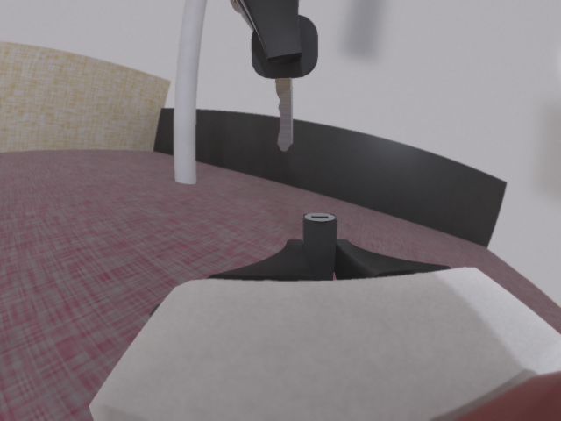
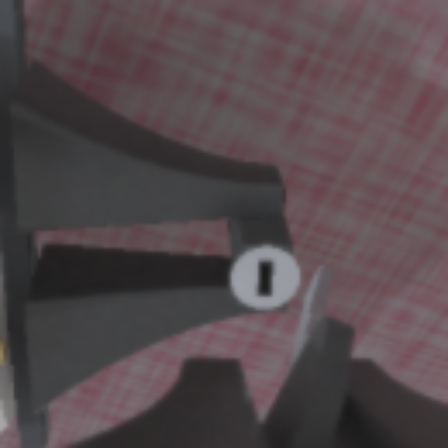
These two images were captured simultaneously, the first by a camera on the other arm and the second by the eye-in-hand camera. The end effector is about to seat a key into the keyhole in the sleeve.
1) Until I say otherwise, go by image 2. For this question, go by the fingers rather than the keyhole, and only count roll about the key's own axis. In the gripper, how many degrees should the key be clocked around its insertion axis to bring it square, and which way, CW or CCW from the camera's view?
19° CCW
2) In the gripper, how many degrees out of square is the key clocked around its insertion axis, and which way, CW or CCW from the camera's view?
19° CW
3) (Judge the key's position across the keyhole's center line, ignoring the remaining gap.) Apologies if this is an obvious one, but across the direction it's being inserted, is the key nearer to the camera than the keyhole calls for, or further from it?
nearer
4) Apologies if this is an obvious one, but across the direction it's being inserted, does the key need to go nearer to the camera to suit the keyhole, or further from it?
further
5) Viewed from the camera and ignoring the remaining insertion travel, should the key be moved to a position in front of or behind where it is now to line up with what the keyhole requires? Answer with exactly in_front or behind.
behind
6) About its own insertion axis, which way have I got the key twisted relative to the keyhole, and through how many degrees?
Clockwise, through 19 degrees.
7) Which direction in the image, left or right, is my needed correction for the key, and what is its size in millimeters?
Left, 9.1 mm
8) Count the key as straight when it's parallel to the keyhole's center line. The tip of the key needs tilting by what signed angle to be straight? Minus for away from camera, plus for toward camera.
+4°
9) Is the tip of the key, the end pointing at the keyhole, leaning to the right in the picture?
Yes
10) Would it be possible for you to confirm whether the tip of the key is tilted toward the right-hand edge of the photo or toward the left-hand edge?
It is tilted toward the right-hand edge.
